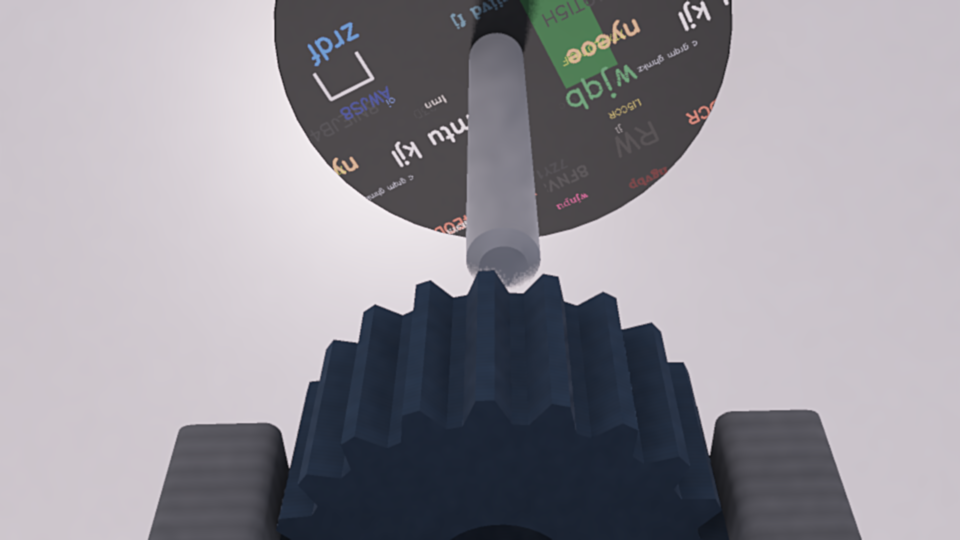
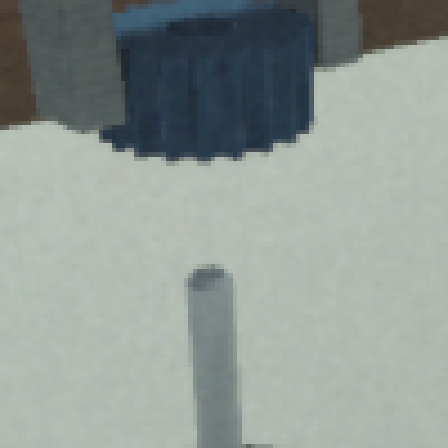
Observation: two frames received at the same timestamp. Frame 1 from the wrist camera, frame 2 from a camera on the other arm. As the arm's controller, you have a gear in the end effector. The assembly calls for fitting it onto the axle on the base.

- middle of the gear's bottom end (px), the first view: (500, 432)
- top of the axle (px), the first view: (503, 266)
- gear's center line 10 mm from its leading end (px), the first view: (500, 514)
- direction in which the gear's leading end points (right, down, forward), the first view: [0.01, -0.56, 0.83]
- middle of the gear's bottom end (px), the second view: (204, 122)
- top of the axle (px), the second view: (209, 272)
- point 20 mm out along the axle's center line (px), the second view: (202, 166)
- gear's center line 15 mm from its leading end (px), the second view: (200, 33)
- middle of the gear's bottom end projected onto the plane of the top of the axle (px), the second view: (214, 271)
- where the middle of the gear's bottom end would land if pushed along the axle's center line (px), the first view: (496, 265)
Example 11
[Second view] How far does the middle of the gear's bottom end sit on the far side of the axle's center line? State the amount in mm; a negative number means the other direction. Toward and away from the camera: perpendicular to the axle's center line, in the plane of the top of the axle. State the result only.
+0.2
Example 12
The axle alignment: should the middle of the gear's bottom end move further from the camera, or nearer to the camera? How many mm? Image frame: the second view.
nearer, 0.2 mm
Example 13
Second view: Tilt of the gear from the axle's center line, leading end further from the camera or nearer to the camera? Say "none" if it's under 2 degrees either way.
none
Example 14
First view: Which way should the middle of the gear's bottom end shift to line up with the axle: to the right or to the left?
right
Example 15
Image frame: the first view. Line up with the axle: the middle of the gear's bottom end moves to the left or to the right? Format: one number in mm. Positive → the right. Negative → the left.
+0.8
